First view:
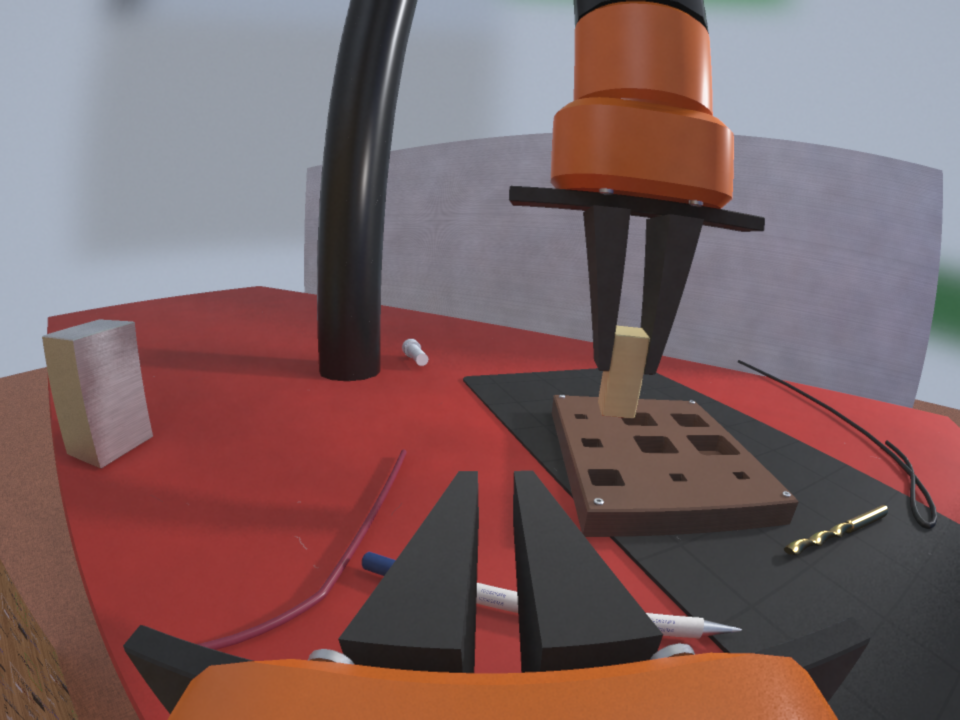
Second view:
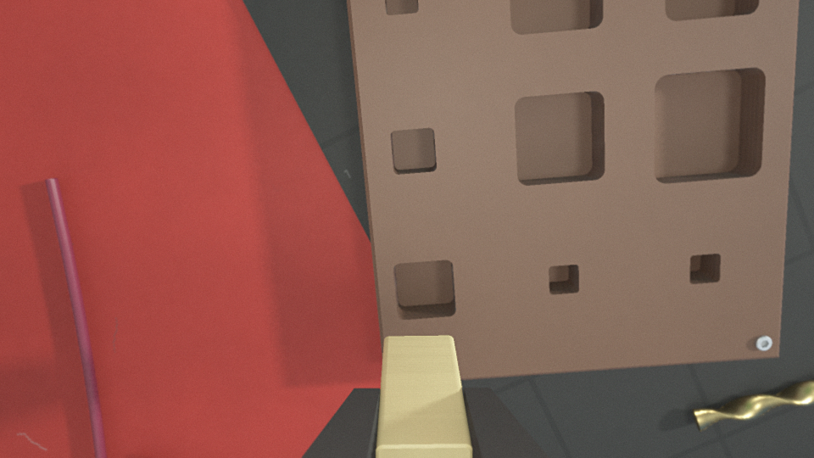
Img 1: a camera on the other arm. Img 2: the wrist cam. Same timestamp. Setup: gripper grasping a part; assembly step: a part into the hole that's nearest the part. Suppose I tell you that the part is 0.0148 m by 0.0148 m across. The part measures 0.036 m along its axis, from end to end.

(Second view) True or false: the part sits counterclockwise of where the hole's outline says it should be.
False.

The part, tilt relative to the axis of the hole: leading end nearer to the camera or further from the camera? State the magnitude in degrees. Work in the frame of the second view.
5° nearer

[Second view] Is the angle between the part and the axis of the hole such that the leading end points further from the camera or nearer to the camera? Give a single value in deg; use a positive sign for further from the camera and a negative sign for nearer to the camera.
-5

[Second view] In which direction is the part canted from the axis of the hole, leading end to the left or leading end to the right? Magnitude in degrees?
1° left

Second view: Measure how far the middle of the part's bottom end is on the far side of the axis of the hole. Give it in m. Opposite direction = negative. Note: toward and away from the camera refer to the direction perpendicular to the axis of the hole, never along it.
+0.005

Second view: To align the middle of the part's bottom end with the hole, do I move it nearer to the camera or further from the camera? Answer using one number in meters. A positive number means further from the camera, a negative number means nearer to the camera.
-0.005
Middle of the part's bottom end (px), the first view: x=615, y=409
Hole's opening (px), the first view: x=605, y=477
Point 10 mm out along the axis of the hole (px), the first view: x=609, y=459
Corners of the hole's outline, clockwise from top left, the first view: x=586, y=468, x=618, y=469, x=626, y=486, x=592, y=485
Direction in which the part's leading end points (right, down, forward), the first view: [-0.06, 0.94, 0.33]
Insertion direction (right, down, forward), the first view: [-0.05, 0.97, 0.25]
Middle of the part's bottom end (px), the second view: x=418, y=366
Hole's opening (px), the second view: x=424, y=290
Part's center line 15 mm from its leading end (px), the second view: x=420, y=406
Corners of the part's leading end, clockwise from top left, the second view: x=383, y=335, x=453, y=334, x=452, y=395, x=385, y=396
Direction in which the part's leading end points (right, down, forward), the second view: [0.00, -0.29, 0.96]
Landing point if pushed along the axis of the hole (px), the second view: x=417, y=307
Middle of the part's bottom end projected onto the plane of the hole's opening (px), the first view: x=603, y=482

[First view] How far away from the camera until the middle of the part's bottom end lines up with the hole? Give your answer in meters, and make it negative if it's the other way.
+0.005

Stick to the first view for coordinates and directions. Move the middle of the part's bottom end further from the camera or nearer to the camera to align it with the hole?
Further

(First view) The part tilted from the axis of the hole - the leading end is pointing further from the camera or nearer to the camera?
Further
